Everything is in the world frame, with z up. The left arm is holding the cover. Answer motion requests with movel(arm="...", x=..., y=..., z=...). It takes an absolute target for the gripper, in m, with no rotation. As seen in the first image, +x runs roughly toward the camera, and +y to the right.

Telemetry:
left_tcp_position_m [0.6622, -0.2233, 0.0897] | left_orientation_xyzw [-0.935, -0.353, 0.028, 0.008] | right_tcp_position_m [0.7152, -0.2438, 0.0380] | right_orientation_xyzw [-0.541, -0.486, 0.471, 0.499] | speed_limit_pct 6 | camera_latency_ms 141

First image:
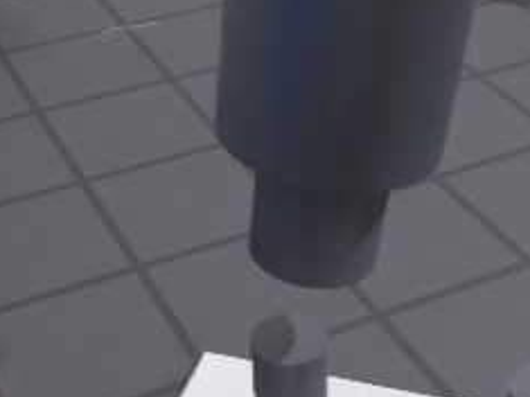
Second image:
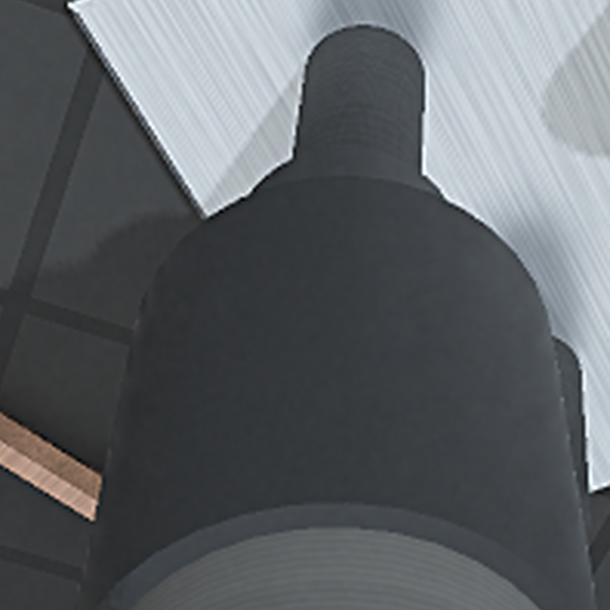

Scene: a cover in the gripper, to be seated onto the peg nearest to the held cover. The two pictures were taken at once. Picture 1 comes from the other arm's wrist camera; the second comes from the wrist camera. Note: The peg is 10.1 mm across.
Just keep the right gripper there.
movel(arm="right", x=0.7152, y=-0.2438, z=0.0380)
